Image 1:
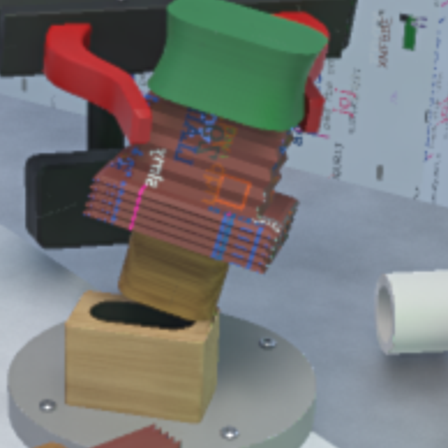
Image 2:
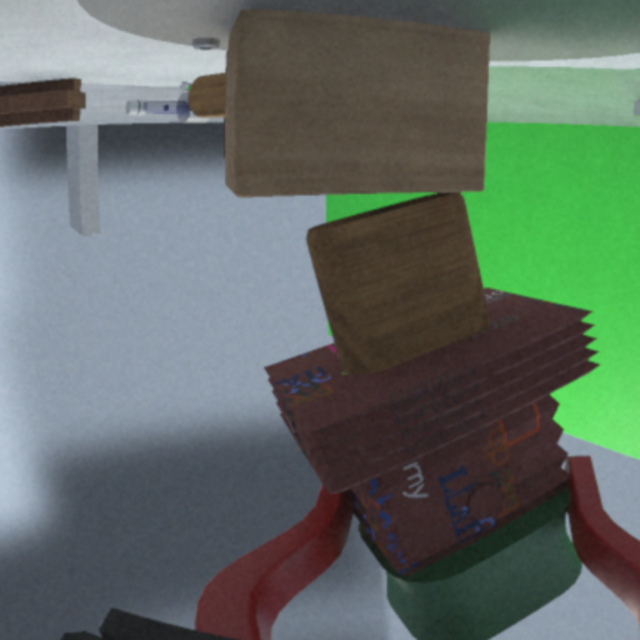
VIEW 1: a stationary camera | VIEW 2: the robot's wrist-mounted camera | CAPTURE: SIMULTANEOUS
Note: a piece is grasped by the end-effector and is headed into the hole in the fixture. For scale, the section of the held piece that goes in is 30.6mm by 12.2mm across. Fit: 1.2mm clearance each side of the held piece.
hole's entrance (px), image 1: (142, 315)
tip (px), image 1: (164, 302)
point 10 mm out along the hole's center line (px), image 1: (143, 285)
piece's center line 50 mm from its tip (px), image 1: (210, 148)
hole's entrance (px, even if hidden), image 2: (349, 187)
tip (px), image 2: (385, 209)
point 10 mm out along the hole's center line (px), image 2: (349, 243)
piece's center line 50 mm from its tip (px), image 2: (446, 451)
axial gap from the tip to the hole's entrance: 3.7 mm
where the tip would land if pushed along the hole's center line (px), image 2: (385, 188)
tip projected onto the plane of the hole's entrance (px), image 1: (164, 313)
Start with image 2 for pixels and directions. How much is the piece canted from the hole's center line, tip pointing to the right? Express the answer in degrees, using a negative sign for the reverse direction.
-14
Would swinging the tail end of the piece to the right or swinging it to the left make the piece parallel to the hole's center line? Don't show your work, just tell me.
left
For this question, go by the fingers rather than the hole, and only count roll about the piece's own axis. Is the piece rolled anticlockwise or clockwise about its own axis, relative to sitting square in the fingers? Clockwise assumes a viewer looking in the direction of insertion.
clockwise
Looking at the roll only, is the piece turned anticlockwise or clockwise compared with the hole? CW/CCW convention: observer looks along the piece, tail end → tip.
clockwise
